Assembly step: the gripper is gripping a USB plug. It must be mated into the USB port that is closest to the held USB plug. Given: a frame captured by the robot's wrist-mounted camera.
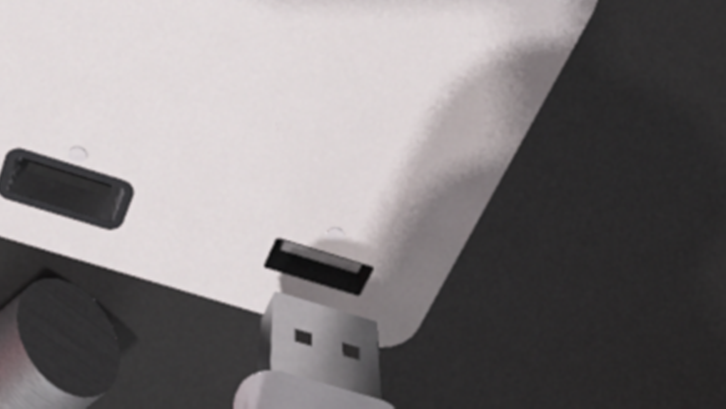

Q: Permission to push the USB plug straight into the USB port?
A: Yes. It's lined up and straight, so guide it straight in.

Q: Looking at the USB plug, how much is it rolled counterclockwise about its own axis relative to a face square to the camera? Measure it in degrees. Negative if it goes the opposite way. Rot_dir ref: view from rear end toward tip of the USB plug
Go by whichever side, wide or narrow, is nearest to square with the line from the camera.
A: -22

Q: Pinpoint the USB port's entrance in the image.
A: [318, 267]

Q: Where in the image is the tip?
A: [319, 319]

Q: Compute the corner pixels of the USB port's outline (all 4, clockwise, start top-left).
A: [276, 236], [375, 267], [359, 296], [262, 267]

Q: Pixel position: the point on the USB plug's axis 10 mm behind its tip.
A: [319, 392]

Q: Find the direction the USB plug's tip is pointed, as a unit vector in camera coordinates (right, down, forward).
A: [0.00, -0.40, 0.92]

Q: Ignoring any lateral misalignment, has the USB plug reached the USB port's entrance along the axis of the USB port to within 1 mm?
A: no

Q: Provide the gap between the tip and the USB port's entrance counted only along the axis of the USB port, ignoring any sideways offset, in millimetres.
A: 8.4

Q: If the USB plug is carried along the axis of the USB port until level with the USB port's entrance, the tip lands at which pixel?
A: [318, 267]

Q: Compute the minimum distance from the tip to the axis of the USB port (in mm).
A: 0.0
